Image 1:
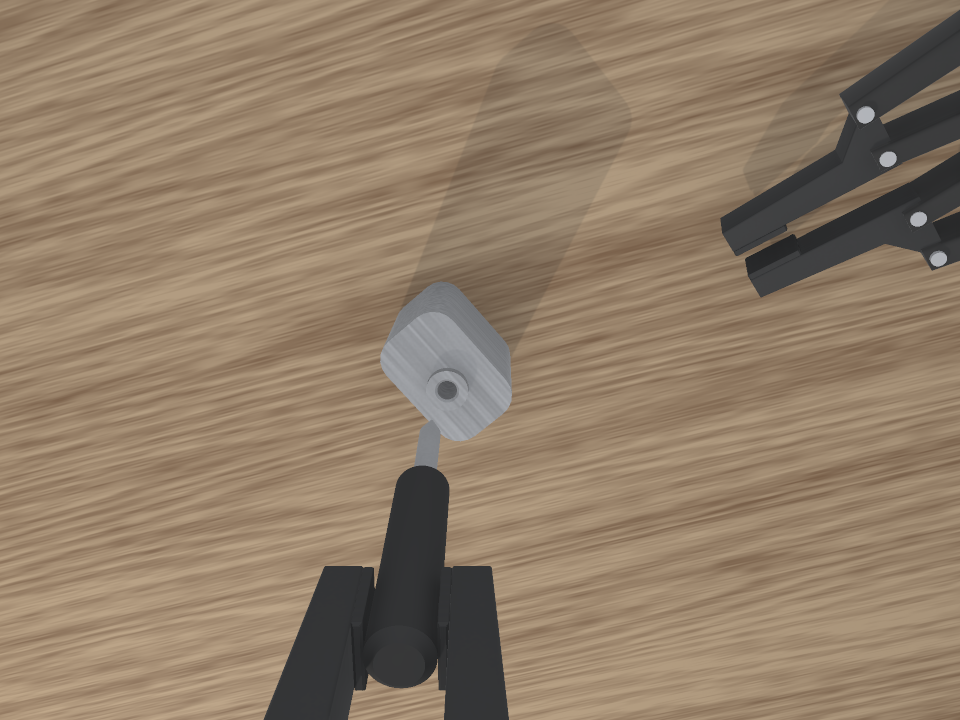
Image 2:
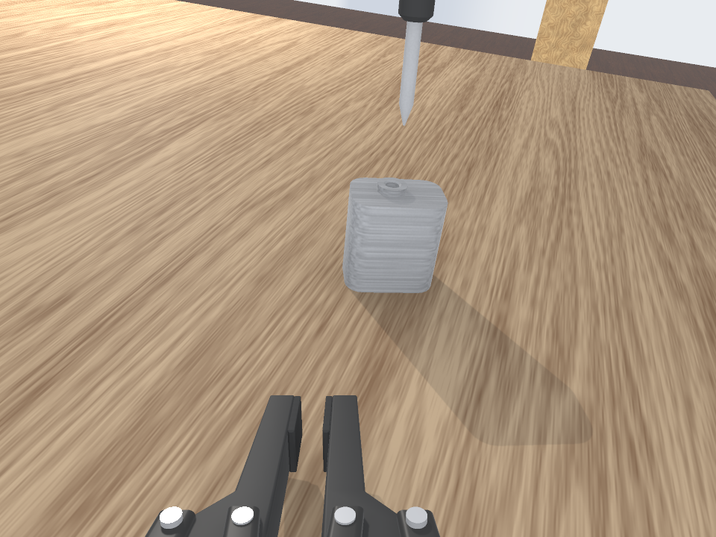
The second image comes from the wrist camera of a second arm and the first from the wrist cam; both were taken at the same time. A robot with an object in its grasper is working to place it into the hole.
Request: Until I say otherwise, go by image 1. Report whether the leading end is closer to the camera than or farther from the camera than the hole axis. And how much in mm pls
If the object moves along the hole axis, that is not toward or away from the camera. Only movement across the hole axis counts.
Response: Farther, 1 mm

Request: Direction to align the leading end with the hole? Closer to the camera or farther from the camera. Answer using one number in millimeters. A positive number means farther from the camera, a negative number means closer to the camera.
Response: -1

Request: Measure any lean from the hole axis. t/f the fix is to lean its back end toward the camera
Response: true

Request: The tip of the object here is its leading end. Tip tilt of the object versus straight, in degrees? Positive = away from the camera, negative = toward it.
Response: -2°

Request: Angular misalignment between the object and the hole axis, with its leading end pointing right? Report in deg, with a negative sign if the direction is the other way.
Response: -1

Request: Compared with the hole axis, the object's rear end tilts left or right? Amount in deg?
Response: Right, 1 degree

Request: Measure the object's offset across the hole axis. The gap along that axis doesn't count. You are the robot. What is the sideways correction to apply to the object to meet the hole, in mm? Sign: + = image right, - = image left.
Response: +3 mm

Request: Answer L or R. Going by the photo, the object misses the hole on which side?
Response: L

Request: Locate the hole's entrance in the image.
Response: [447, 391]

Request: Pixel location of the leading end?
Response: [431, 421]

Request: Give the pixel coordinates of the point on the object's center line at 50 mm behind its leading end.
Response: [419, 509]

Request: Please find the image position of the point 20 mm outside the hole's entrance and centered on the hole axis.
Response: [443, 414]

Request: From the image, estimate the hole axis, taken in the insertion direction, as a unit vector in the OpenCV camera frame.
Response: [0.02, -0.30, 0.95]

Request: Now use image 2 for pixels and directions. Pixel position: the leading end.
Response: [403, 125]

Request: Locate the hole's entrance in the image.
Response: [392, 183]

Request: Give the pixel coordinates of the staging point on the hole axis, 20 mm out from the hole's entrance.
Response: [398, 139]

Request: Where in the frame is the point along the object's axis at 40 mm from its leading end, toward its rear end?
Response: [415, 16]

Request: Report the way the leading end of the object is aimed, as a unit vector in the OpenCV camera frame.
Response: [-0.05, 0.82, 0.57]

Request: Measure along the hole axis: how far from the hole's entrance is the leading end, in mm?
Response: 25 mm

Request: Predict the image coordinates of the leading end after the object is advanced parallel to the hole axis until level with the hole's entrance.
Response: [395, 181]

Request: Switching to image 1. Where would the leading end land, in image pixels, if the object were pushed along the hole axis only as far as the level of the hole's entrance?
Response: [437, 391]

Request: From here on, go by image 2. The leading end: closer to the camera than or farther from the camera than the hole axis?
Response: Farther

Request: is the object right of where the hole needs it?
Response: yes
